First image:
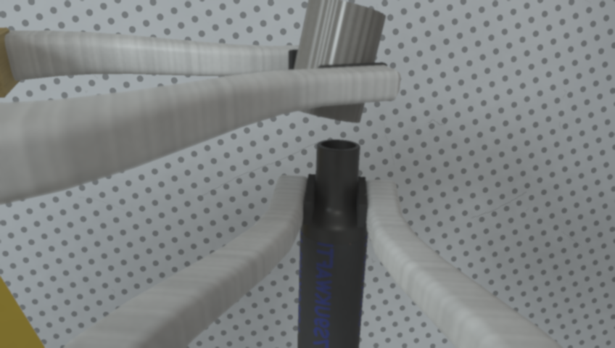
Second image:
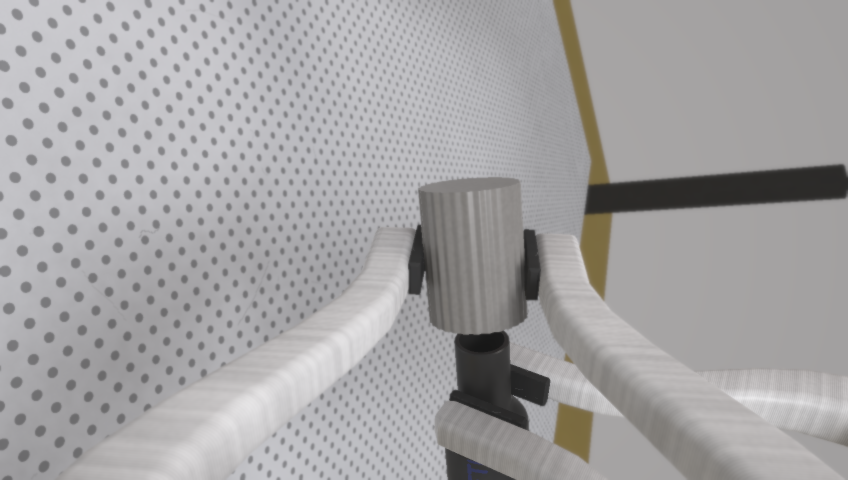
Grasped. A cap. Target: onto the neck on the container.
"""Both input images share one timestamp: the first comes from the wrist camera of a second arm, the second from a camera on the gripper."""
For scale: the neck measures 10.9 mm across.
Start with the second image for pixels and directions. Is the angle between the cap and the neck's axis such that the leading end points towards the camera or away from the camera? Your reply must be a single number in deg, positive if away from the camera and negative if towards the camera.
-12
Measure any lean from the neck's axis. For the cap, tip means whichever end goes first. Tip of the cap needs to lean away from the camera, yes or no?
Yes
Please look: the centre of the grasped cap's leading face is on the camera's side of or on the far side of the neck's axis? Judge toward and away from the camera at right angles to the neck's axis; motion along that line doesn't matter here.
camera's side
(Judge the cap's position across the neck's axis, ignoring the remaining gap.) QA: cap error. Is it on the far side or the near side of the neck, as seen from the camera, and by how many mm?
Near side, 4.3 mm
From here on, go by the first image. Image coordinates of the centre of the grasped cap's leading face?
(323, 113)
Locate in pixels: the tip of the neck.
(338, 144)
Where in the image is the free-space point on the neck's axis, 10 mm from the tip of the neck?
(340, 104)
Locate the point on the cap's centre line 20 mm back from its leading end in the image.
(342, 28)
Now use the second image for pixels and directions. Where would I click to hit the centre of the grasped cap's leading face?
(478, 316)
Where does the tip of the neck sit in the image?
(481, 339)
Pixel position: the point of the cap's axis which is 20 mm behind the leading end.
(470, 210)
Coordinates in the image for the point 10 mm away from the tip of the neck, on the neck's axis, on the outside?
(479, 294)
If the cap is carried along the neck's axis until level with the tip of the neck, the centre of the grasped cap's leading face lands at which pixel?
(480, 351)
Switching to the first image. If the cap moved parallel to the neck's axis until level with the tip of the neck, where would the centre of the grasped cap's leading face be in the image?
(322, 145)
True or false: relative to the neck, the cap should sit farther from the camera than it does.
True
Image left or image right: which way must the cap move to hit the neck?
Image right
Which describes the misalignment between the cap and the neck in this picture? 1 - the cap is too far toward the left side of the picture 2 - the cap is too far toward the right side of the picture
1
